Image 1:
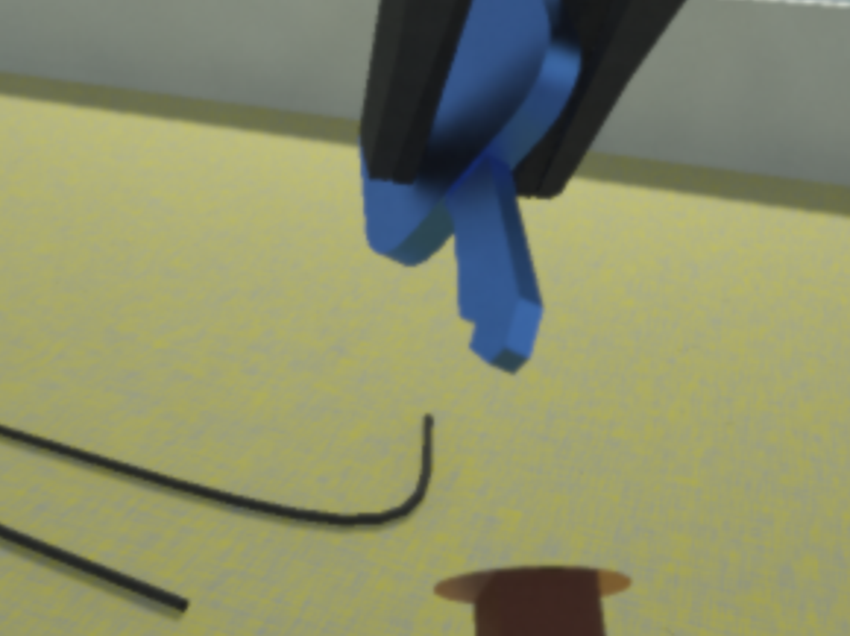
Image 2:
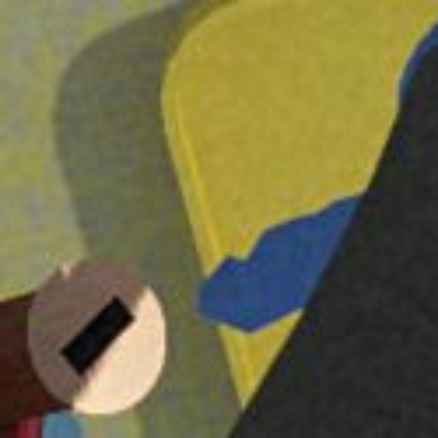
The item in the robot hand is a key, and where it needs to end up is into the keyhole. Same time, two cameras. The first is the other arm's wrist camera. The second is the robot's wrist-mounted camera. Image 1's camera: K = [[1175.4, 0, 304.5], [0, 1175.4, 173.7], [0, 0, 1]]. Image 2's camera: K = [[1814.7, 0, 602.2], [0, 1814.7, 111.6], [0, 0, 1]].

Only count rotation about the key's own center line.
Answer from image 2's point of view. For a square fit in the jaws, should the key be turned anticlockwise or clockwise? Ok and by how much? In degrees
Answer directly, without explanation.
clockwise, 19.3°
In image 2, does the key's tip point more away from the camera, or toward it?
away
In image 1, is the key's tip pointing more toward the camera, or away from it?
toward
